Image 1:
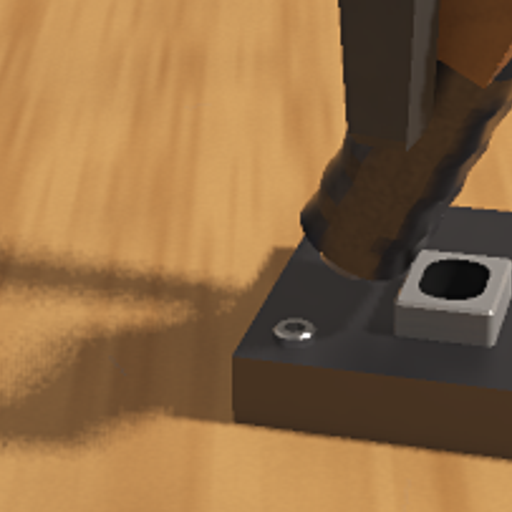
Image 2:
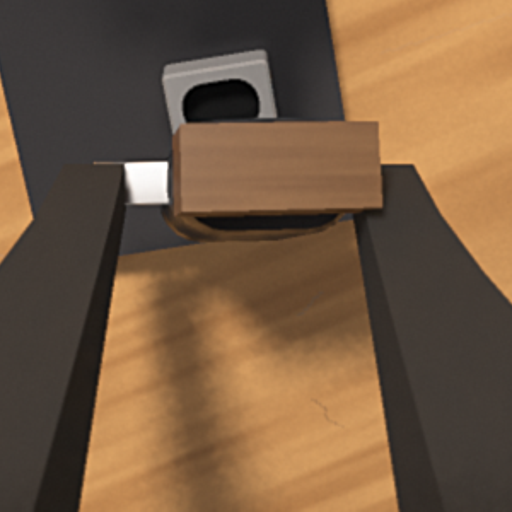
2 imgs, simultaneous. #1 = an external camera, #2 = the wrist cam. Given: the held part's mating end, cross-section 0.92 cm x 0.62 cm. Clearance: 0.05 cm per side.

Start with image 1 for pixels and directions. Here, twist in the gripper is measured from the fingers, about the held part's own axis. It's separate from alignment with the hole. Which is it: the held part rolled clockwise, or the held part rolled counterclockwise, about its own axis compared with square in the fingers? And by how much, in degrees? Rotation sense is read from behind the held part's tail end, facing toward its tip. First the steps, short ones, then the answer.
Across its tip, its midline runs from (329, 237) to (373, 267)
Square in the fingers, that would run from (329, 237) to (373, 268)
So it's rolled about 2° counterclockwise
Answer: 2° counterclockwise
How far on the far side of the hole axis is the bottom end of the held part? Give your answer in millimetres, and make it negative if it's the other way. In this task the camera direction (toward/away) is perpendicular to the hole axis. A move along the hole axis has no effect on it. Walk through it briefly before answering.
Image 1: tip at (351, 252), hole at (454, 279)
Image 2: tip at (233, 192), hole at (221, 106)
Let g be the gap along the axis, d the offset away from image 1's camera, and s the offset to the right in image 1
s ≈ -11.3 mm
In image 1 it looks 2.5 mm out along the axis: 0.9 g + 0.44 d + 0.01 s = 2.5
In image 2 it looks 2.0 mm across the axis (right is positive): -0.92 d - 0.38 s = 2.0
Solving: g = 1.7 mm, d = 2.5 mm
Answer: 2.5
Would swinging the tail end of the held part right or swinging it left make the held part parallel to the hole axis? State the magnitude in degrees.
23° left
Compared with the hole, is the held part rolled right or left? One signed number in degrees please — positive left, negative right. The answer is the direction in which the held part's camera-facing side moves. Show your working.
Across its tip, its midline runs from (329, 237) to (373, 267)
Matched to the hole, that would run from (328, 239) to (375, 265)
So it's rolled about 10° left
Answer: 10
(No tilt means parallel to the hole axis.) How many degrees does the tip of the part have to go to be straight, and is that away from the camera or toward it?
17°, toward the camera
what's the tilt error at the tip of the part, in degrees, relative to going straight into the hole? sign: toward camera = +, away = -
-17°
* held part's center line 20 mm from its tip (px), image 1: (426, 122)
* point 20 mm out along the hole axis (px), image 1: (458, 107)
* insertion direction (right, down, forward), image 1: [0.03, 0.94, 0.34]
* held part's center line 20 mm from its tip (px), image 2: (251, 182)
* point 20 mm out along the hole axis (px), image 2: (219, 168)
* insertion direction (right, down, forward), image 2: [0.00, -0.29, 0.96]
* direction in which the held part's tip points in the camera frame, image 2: [-0.11, 0.19, 0.98]
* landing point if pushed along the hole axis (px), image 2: (233, 187)
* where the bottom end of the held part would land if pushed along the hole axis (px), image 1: (351, 266)
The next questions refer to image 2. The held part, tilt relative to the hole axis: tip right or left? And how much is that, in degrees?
6° left
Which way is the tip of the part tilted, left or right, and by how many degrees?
Left, 6 degrees
